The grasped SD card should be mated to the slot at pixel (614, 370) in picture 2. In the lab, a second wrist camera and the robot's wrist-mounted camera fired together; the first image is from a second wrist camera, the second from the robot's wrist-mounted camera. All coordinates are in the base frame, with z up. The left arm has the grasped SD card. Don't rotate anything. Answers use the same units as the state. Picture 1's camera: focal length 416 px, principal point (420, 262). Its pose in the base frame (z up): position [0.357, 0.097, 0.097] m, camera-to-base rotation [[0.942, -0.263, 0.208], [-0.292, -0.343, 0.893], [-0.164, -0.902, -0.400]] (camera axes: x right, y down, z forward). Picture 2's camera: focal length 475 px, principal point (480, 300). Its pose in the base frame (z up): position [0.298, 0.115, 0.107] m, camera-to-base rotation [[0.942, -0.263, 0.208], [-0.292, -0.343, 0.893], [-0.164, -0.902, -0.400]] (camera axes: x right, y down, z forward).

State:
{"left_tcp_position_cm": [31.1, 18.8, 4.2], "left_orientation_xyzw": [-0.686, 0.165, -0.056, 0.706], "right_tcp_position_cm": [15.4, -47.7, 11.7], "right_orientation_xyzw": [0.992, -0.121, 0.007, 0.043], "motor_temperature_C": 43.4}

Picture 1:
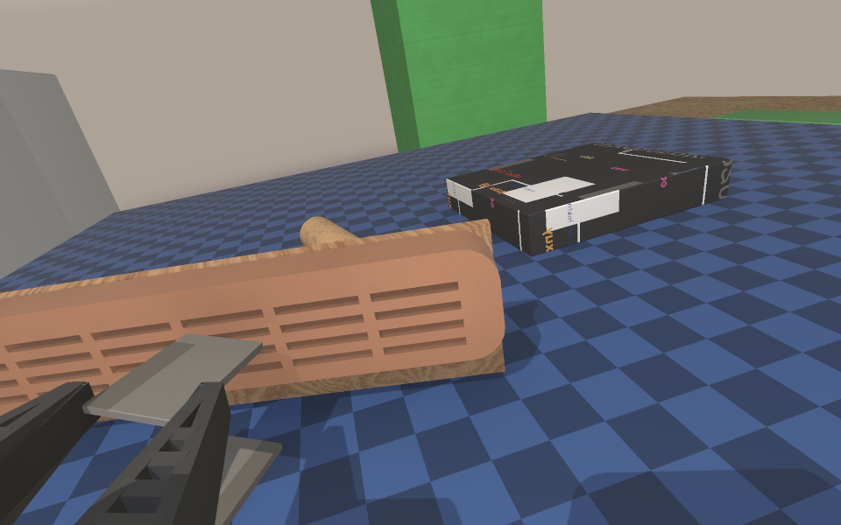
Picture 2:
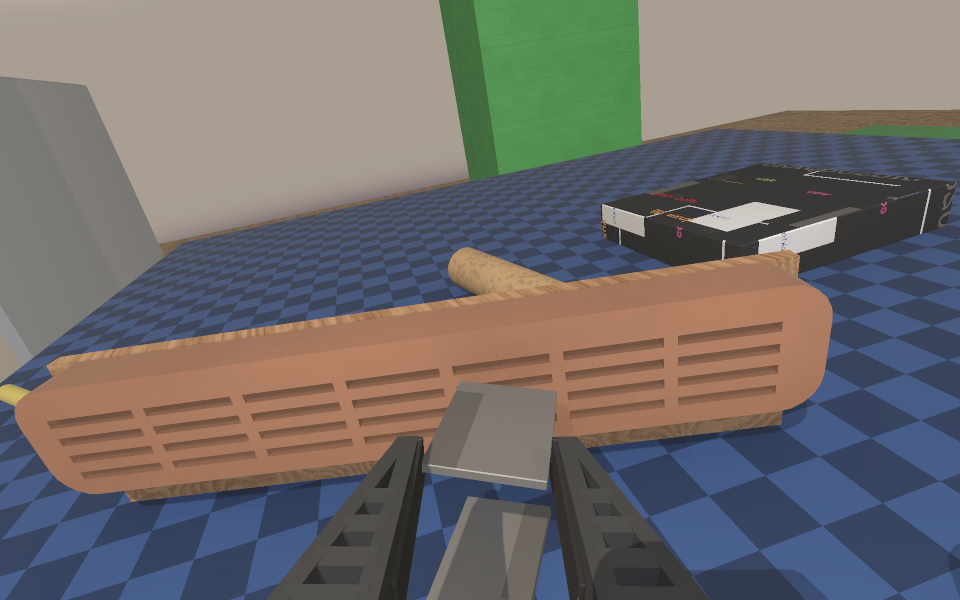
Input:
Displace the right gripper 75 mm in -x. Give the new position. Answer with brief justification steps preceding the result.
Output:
Now at [15.4, -47.7, 11.7]
Move by [-7.5, 0.0, 0.0]
x: 15.4 - 7.5 = 7.9
y: -47.7 + 0.0 = -47.7
z: 11.7 + 0.0 = 11.7
Answer: [7.9, -47.7, 11.7]
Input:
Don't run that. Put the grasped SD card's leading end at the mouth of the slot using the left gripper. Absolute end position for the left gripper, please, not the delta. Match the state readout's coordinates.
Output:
[33.8, 18.4, 4.1]
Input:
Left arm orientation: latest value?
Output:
[-0.686, 0.165, -0.056, 0.706]
